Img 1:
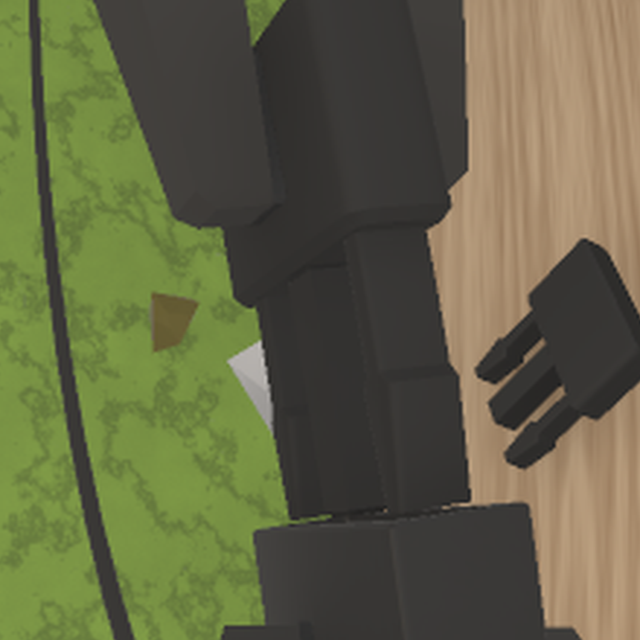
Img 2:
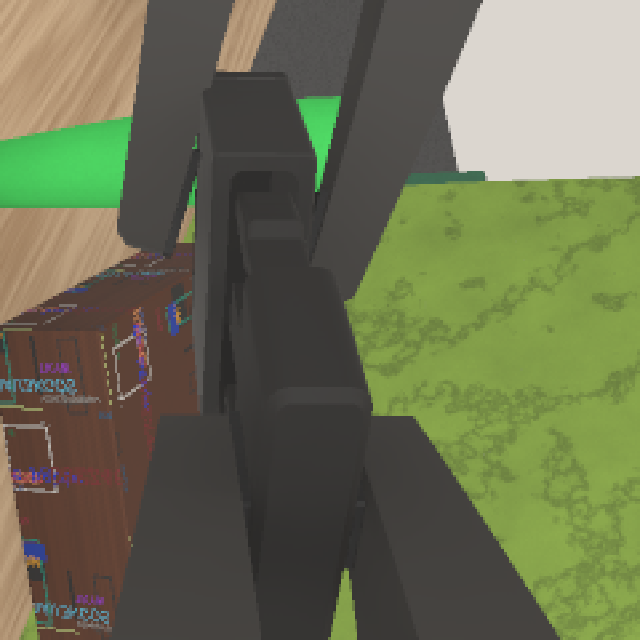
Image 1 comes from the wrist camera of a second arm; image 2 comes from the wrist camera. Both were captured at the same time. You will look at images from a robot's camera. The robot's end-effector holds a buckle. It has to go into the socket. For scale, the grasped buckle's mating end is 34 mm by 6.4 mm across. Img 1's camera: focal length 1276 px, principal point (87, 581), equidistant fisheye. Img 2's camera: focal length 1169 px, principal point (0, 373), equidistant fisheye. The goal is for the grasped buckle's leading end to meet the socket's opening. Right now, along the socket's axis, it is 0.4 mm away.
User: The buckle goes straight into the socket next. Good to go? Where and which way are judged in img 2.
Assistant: Yes. It's lined up and straight, so slide it straight in.
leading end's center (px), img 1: (370, 512)
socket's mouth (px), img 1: (371, 517)
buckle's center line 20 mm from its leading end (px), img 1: (335, 292)
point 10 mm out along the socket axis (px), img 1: (354, 406)
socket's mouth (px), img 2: (256, 302)
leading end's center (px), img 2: (256, 304)
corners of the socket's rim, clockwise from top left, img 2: (230, 170), (299, 171), (276, 417), (216, 417)
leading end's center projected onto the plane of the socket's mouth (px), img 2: (256, 302)
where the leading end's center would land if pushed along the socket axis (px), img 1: (371, 517)

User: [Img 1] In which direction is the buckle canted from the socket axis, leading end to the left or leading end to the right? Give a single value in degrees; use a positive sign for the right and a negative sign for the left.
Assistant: 0.0
